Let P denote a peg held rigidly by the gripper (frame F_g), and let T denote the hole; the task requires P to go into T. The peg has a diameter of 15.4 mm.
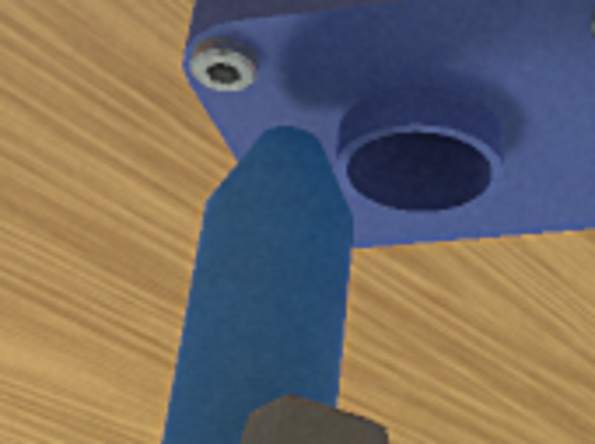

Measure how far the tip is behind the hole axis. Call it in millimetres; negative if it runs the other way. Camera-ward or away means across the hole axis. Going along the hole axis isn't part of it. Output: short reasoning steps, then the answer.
Tip at [290, 143], hole at [419, 173]
Gap along the axis ≈ 0.3 mm
Pushed straight in, it lands at [290, 141]
Its miss has a component of 23.1 px toward the viewer
Scale that way ≈ 5.02 px/mm
Offset = 23.1 / 5.02 = 4.6 mm
Answer: -4.6
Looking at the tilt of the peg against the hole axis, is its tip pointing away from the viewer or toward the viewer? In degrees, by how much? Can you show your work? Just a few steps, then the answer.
Tip at [290, 143]
20 mm back along its center line: [266, 314]
If it were straight, that would be at [269, 311]
The difference has a component of 2.9 px away from the viewer
At about 4.5 px/mm, that's 2.9 / 4.5 = 0.6 mm
Its back end leans asin(0.6 / 20) = 2° that way, so its tip points toward the viewer
Answer: Toward, 2°
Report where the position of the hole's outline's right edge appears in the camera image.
[491, 179]
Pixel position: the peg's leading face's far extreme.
[290, 159]
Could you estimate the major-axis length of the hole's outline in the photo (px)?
145 px
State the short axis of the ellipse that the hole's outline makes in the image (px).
79 px
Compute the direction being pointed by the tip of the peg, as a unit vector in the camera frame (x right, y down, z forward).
[0.02, -0.83, 0.56]
